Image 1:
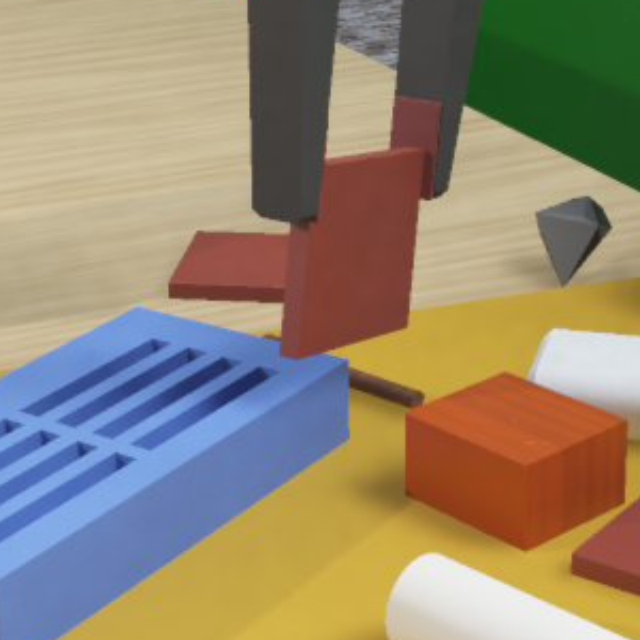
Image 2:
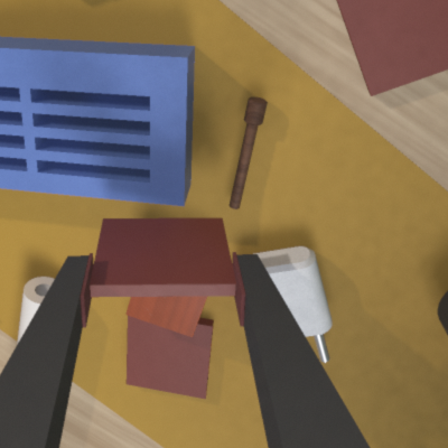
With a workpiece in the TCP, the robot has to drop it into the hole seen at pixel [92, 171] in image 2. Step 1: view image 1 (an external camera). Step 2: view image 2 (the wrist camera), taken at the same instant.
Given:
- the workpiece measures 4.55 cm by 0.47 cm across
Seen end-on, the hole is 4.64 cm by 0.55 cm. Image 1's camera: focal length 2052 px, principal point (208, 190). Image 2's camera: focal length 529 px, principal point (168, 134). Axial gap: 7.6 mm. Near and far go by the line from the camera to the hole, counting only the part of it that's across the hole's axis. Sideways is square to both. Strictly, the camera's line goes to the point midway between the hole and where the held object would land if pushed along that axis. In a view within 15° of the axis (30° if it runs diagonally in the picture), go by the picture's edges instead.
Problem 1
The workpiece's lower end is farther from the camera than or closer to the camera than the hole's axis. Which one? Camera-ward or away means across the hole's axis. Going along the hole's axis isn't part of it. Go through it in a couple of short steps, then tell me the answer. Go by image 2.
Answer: Image 2: leading end at (162, 223), hole at (92, 171)
Image 1: leading end at (345, 341), hole at (207, 406)
Let g be the gap along the axis, d the offset away from image 2's camera, and s the offset to the right in image 2
s ≈ 33.6 mm
In image 2 it looks 0.6 mm out along the axis: 0.52 g + 0.84 d - 0.13 s = 0.6
In image 1 it looks 12.9 mm out along the axis: 0.91 g - 0.37 d + 0.19 s = 12.9
Solving: g = 7.6 mm, d = 1.2 mm
Final answer: farther
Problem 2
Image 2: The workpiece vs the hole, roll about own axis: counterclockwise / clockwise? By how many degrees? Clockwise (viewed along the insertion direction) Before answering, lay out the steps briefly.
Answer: Across its leading end, its midline runs from (103, 223) to (222, 222)
Matched to the hole, that would run from (103, 222) to (222, 223)
So it's rolled about 1° counterclockwise
Final answer: counterclockwise, 1°
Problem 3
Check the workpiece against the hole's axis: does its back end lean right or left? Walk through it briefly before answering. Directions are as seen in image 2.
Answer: Leading end at (162, 223)
30 mm back along its center line: (163, 270)
If it were straight, that would be at (145, 269)
The difference has a component of 15.2 px right
At about 3.02 px/mm, that's 15.2 / 3.02 = 5.0 mm
Its back end leans asin(5.0 / 30) = 10° that way, so its leading end points left
Final answer: right
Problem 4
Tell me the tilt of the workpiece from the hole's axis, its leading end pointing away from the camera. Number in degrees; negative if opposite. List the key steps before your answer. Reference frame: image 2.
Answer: Leading end at (162, 223)
30 mm back along its center line: (163, 270)
If it were straight, that would be at (145, 269)
The difference has a component of 6.7 px closer to the camera
At about 2.48 px/mm, that's 6.7 / 2.48 = 2.7 mm
Its back end leans asin(2.7 / 30) = 5° that way, so its leading end points farther from the camera
Final answer: 5
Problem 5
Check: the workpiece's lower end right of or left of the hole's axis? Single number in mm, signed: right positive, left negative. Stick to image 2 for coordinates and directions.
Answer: 33.6
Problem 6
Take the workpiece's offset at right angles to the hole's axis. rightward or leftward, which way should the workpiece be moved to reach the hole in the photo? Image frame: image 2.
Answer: leftward
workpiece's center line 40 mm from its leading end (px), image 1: (362, 159)
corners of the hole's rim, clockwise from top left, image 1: (129, 444), (259, 366), (280, 371), (150, 450)
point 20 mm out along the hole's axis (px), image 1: (204, 318)
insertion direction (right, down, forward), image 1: [0.03, 0.95, 0.32]
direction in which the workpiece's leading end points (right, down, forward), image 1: [-0.08, 0.98, 0.16]
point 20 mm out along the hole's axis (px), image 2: (75, 194)
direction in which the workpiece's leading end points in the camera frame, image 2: [-0.01, -0.36, 0.93]
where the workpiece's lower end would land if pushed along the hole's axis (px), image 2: (166, 213)
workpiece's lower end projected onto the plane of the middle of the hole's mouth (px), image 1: (346, 374)
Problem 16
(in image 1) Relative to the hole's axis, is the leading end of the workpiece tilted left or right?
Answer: left
